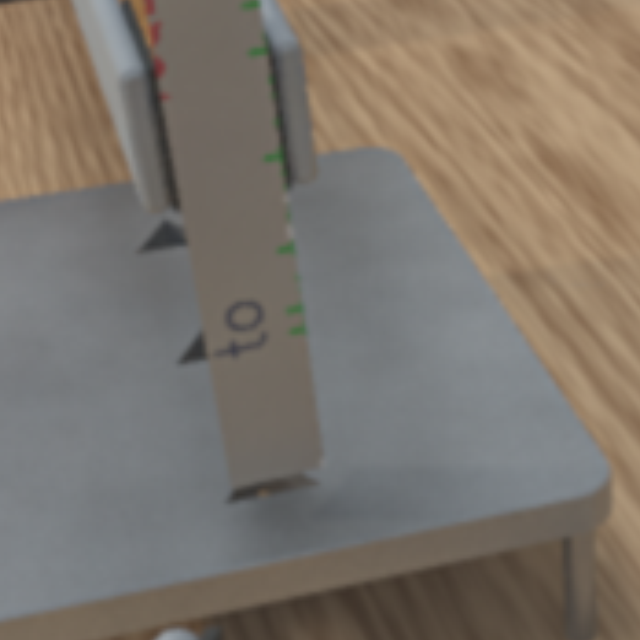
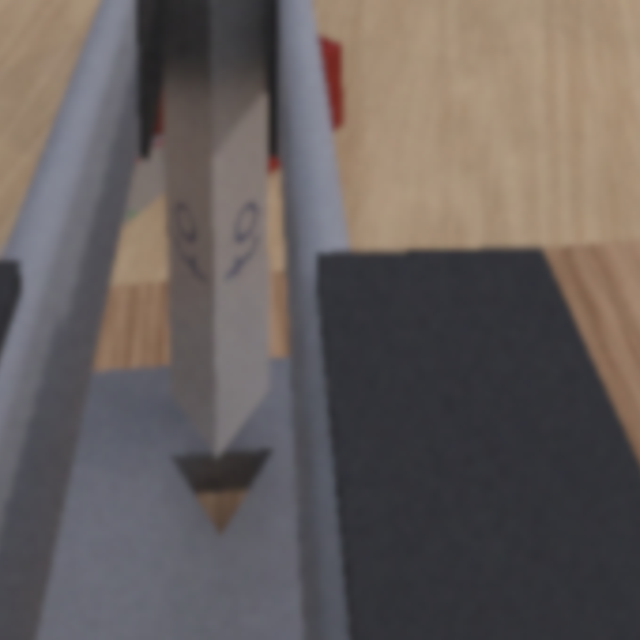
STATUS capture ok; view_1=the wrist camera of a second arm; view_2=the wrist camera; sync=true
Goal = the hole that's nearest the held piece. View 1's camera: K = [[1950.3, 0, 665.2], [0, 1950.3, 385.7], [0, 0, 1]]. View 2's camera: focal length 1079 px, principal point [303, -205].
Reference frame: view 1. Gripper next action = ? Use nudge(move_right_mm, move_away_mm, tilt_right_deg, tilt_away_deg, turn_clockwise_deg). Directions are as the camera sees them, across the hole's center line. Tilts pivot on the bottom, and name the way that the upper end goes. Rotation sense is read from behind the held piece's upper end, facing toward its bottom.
nudge(-0.9, 4.6, 2, 6, 0)
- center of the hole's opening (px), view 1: [268, 479]
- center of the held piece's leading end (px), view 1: [272, 461]
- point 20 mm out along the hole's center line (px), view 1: [254, 361]
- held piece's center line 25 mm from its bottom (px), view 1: [249, 319]
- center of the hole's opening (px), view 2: [221, 478]
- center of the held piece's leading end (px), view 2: [218, 412]
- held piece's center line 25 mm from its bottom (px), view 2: [216, 241]
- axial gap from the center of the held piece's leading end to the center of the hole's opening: 6 mm
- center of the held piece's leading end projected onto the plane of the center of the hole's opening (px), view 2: [221, 448]
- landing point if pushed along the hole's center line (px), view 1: [276, 495]
